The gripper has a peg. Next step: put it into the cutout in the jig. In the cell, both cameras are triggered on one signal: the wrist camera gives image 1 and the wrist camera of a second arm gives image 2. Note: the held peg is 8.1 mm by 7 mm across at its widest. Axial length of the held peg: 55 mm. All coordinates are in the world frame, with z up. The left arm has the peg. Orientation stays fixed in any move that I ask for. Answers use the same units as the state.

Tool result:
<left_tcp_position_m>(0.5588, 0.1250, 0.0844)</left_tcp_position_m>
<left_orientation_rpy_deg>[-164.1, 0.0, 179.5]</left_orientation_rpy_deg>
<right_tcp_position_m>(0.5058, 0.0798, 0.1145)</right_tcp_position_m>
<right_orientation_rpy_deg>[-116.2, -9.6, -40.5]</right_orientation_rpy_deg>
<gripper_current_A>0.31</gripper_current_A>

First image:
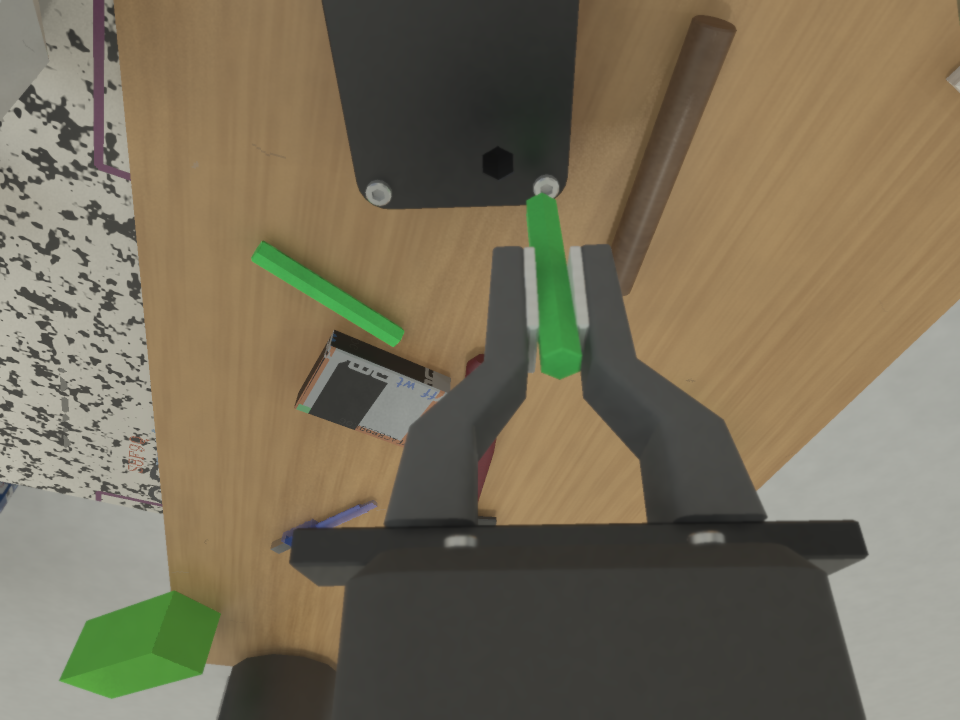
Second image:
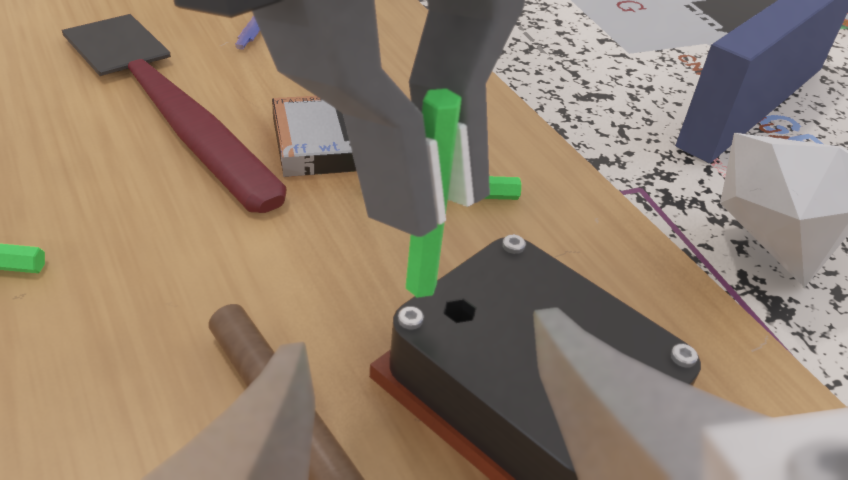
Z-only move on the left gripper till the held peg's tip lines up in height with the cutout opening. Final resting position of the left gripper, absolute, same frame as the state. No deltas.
(0.5588, 0.1250, 0.0734)
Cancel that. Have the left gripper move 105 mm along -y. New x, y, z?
(0.5588, 0.0200, 0.0844)
